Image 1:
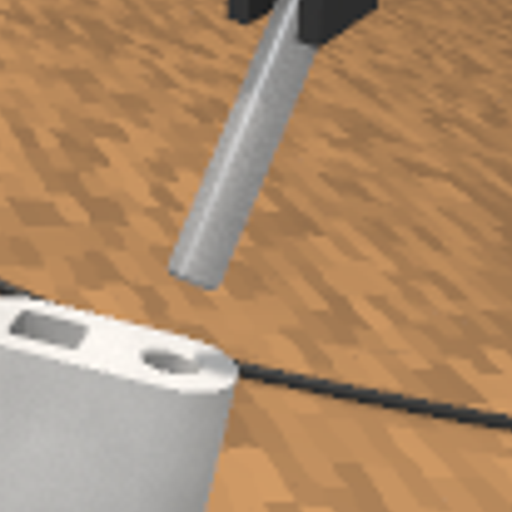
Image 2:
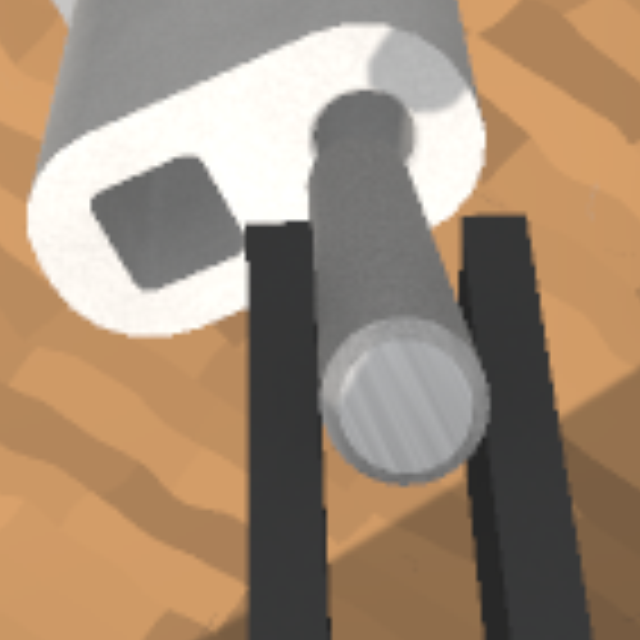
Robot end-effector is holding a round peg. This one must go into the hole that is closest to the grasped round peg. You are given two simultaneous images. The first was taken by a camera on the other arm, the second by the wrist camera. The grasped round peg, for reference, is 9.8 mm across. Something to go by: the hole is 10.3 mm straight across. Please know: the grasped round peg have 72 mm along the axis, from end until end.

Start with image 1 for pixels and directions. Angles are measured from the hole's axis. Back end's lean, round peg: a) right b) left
a

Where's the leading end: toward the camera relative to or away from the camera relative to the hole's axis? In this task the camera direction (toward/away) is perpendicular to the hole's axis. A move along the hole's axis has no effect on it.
away

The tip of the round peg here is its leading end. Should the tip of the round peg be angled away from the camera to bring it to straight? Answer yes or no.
yes
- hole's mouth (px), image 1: (171, 360)
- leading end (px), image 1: (190, 283)
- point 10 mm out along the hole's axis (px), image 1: (183, 308)
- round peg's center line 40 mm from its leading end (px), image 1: (278, 70)
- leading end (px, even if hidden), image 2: (359, 186)
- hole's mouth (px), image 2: (365, 138)
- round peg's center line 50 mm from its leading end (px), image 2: (386, 313)
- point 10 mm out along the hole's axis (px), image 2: (369, 188)
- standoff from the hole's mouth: 14 mm
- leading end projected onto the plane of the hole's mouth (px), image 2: (353, 117)
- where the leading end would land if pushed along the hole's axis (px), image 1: (174, 355)

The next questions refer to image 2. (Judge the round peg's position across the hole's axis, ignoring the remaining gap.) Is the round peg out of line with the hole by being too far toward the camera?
Yes

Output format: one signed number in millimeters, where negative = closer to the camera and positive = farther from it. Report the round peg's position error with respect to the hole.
-2

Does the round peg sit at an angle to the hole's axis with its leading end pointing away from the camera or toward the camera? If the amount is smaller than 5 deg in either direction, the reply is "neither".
away

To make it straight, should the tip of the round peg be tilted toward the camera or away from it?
The tip should be tilted 19° toward the camera.

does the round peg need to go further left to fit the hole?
no

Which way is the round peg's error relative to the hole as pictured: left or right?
Left
